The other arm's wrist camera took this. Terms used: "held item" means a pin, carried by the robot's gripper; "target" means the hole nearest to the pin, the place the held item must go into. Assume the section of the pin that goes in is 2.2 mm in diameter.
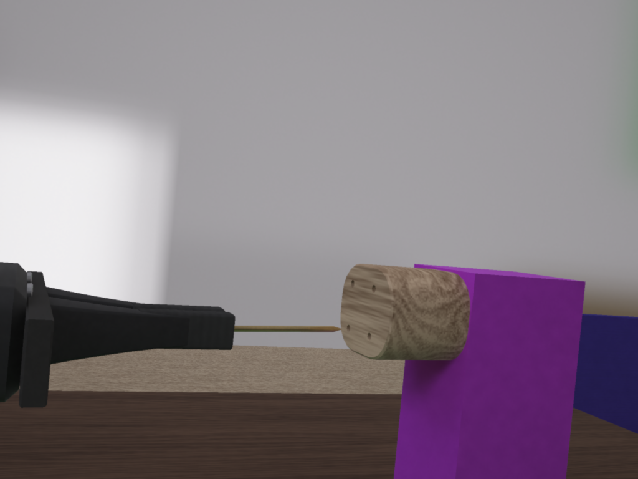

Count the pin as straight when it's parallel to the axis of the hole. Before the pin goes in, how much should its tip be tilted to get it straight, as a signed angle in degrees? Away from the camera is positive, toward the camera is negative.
+3°

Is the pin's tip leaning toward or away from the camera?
It's leaning toward the camera.
